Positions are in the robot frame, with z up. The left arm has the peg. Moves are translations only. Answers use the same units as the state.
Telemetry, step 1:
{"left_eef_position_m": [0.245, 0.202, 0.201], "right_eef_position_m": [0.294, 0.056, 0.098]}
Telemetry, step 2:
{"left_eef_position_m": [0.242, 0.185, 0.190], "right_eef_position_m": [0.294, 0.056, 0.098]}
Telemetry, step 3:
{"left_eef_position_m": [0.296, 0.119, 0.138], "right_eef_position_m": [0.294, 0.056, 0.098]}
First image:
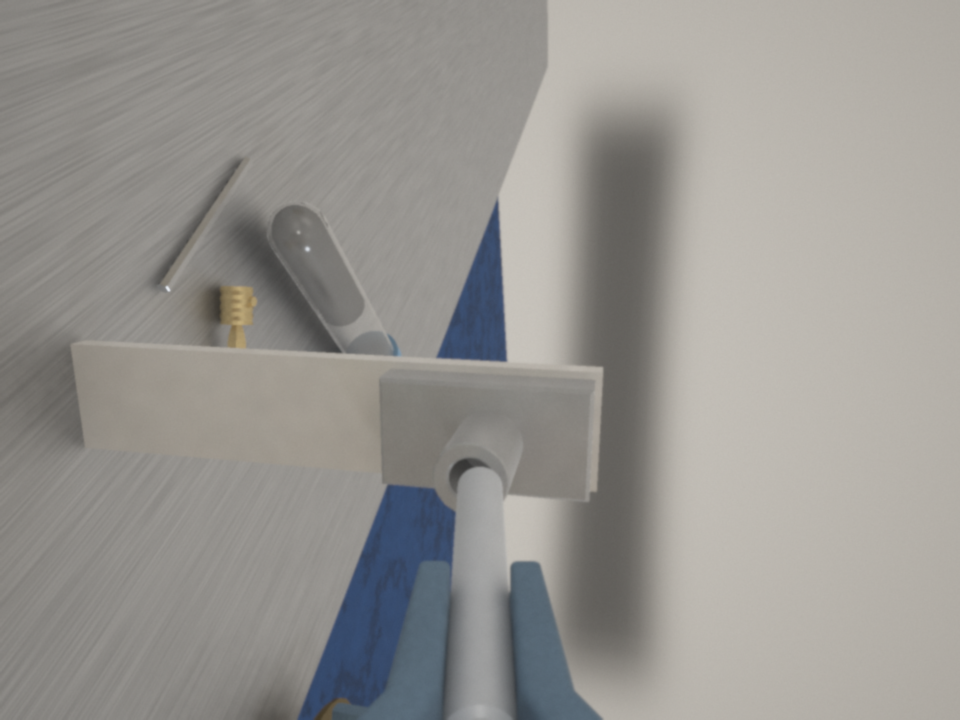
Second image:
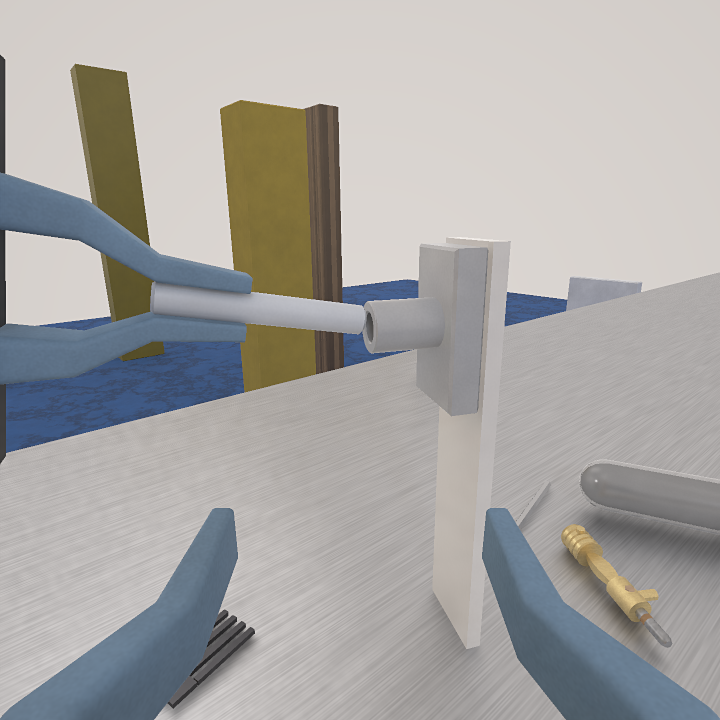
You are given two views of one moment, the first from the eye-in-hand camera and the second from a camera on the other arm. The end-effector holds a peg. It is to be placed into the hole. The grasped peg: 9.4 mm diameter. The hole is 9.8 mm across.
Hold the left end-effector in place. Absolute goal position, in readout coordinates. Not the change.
[0.296, 0.119, 0.138]
